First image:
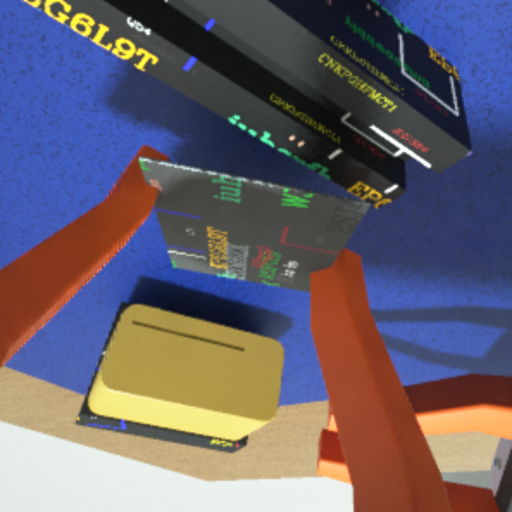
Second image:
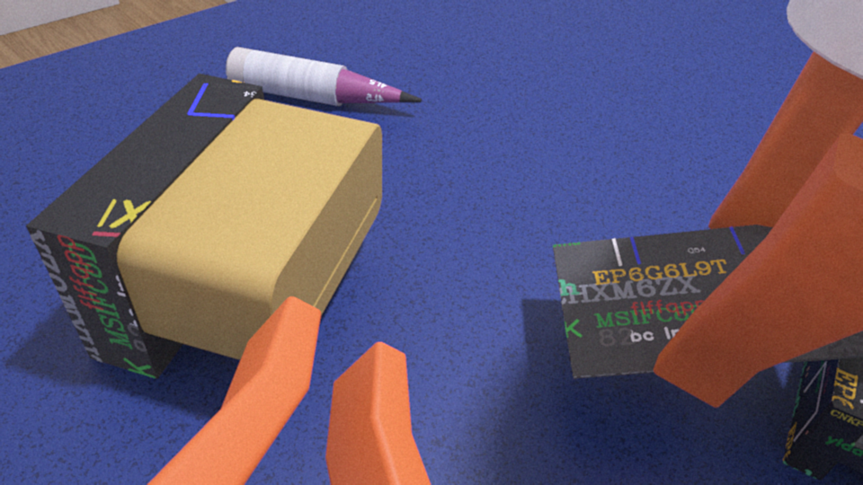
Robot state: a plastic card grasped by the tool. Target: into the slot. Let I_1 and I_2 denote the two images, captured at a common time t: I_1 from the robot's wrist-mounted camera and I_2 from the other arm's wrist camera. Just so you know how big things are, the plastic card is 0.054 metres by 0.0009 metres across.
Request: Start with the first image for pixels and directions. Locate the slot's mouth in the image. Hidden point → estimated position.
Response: (190, 336)
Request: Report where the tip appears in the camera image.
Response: (244, 279)
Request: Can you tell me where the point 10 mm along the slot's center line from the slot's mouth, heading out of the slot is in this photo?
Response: (195, 329)
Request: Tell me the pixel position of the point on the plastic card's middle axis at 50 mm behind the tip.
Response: (250, 234)
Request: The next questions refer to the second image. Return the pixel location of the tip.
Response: (561, 305)
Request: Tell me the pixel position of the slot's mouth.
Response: (348, 246)
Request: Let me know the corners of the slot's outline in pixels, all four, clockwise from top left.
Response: (376, 195), (376, 199), (314, 307), (314, 303)
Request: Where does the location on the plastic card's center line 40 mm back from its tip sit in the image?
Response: (698, 293)
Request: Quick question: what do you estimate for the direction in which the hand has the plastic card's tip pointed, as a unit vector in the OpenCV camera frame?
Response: [-0.99, 0.10, 0.13]
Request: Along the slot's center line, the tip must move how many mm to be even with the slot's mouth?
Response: 70.5 mm
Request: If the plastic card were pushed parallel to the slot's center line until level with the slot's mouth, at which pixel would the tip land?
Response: (344, 251)
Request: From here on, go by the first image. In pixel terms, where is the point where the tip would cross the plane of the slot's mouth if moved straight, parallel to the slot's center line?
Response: (195, 339)
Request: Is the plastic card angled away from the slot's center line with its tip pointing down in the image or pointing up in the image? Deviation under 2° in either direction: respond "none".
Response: Up
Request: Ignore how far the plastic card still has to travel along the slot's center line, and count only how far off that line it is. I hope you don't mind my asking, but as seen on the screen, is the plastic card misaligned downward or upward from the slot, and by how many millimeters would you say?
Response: Downward, 1.1 mm
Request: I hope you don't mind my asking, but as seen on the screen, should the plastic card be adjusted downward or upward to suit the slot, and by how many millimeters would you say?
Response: Upward, 1.1 mm
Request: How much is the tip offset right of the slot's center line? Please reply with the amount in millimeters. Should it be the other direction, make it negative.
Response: 2.9
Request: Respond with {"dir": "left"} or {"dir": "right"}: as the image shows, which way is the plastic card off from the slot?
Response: {"dir": "right"}
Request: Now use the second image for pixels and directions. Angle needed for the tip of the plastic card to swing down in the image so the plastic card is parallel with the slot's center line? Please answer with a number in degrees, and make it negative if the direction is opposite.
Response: -19
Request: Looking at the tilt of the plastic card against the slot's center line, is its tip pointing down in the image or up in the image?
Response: Down
